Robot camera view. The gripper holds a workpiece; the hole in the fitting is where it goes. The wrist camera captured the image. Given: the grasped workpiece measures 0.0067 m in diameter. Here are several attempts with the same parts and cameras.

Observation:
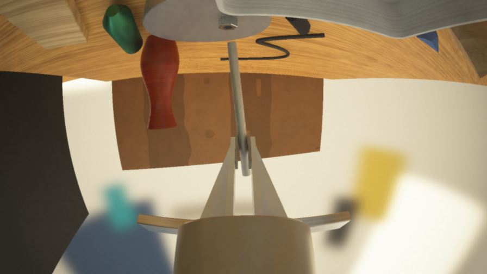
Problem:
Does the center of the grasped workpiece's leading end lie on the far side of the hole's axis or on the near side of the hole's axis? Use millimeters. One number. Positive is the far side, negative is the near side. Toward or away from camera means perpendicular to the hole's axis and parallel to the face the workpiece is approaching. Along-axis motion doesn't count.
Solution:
-1.4
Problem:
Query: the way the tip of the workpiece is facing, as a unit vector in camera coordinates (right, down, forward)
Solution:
[-0.11, -0.97, -0.21]

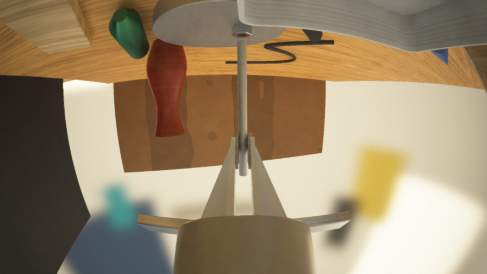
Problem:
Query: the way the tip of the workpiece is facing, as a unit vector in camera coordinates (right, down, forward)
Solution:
[-0.01, -0.97, -0.23]

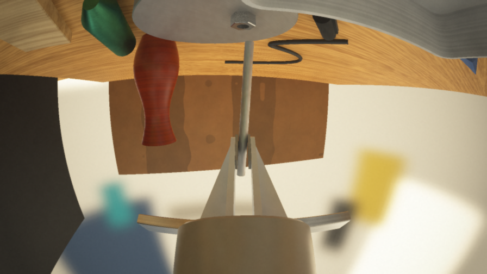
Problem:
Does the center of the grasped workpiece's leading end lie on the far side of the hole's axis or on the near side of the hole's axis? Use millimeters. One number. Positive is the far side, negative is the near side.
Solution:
29.4
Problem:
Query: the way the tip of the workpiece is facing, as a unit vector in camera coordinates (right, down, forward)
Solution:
[0.06, -0.97, -0.22]

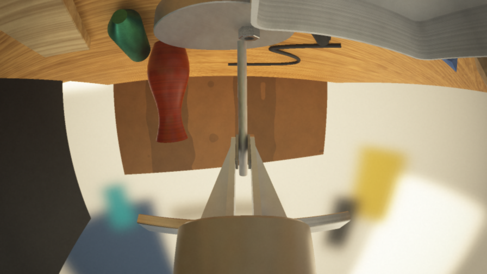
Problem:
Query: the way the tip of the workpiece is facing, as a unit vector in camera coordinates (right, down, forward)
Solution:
[-0.01, -0.97, -0.23]

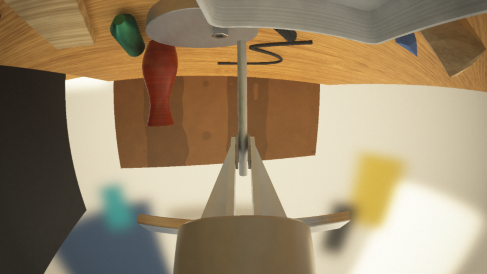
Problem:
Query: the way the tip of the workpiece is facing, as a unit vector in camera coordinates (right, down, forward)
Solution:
[-0.01, -0.97, -0.23]

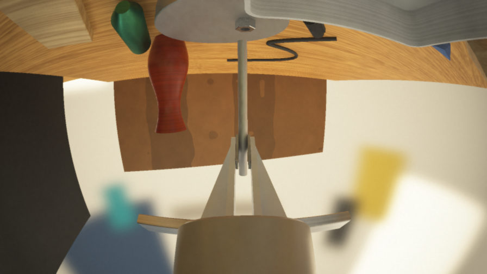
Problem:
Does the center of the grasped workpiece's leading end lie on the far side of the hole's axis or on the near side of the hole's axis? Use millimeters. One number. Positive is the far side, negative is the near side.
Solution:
0.2
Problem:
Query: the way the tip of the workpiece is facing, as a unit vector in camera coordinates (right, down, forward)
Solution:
[0.00, -0.97, -0.26]

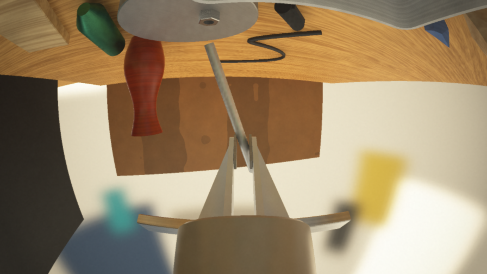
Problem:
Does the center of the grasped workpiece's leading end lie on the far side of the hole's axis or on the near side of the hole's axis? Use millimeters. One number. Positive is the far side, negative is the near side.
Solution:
2.2
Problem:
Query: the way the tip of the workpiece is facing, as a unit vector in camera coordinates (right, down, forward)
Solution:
[-0.30, -0.87, -0.39]

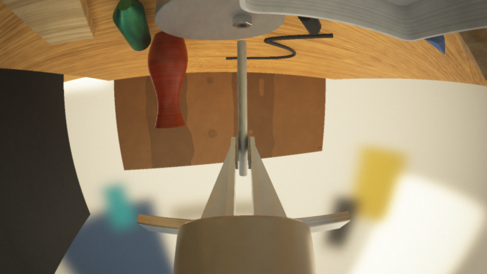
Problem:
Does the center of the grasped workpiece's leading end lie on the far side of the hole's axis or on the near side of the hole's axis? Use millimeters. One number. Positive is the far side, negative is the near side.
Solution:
-2.3
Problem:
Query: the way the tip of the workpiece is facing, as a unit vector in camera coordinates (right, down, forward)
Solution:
[-0.01, -0.97, -0.23]
